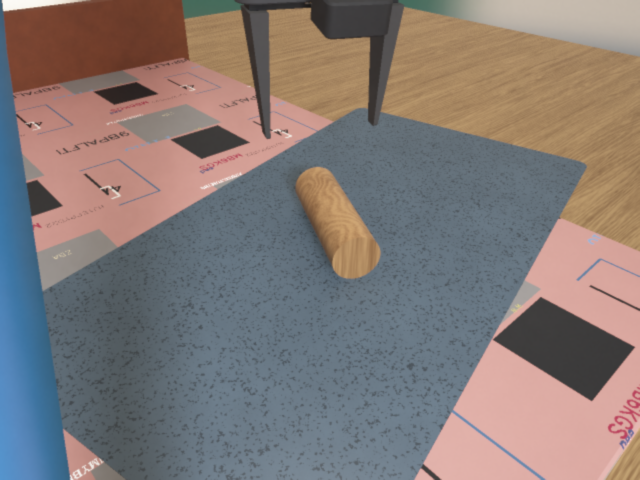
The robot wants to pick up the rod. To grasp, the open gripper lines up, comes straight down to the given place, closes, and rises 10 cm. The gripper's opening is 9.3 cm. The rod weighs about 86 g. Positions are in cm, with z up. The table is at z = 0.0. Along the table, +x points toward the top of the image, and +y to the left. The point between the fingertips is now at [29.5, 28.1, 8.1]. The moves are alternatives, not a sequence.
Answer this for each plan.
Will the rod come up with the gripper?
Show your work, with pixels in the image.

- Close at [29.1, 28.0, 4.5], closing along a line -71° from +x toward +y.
Open fingertips: [271, 177] and [369, 162]
Their height above the table: 4.5 cm
Way in: clear.
Between the pads: nothing. They close 0.6 cm short of it.
Answer: No.

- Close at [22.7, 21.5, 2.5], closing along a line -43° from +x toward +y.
Open fingertips: [364, 252] and [431, 206]
Their height above the table: 2.5 cm
Way in: a finger hits the rod at [357, 236].
Answer: No.
